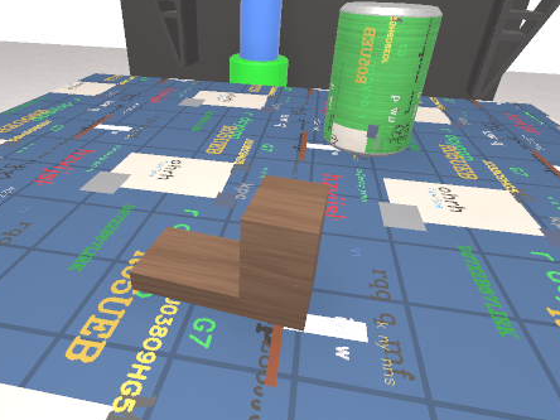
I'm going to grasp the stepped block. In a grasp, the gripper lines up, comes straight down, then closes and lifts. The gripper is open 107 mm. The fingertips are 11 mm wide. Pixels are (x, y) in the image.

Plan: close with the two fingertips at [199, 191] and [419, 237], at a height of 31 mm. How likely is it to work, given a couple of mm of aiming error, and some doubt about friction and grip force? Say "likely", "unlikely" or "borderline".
borderline
